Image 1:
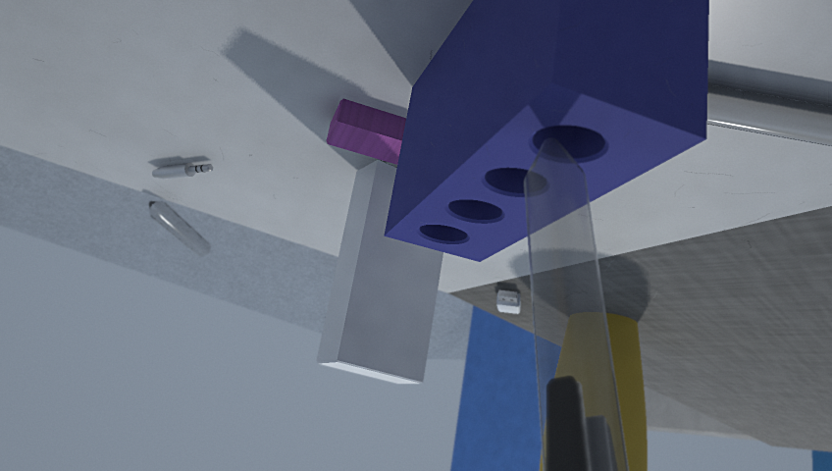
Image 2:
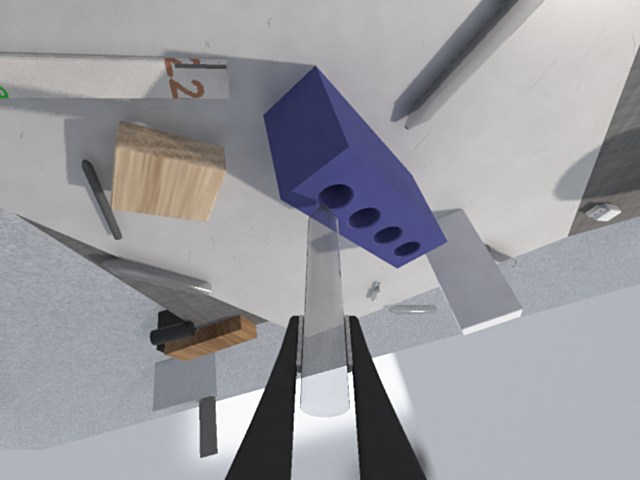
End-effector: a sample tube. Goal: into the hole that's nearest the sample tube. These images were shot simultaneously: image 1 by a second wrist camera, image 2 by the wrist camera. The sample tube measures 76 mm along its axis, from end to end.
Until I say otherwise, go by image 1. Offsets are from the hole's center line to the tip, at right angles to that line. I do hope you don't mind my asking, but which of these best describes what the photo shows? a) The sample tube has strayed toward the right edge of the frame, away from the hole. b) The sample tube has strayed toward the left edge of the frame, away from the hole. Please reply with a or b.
b
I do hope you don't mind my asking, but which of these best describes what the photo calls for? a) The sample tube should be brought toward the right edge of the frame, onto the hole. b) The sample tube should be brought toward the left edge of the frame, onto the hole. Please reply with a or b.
a
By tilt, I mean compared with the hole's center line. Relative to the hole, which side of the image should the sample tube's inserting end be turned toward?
Right
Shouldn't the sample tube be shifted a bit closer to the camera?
No
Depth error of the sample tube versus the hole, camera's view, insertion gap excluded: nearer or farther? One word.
nearer
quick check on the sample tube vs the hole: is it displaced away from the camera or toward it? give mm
toward the camera, 4.6 mm
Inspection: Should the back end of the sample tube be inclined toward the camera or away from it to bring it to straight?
The back end should be inclined 17° away from the camera.
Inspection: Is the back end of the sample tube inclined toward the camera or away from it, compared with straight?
The back end is inclined 17° toward the camera.
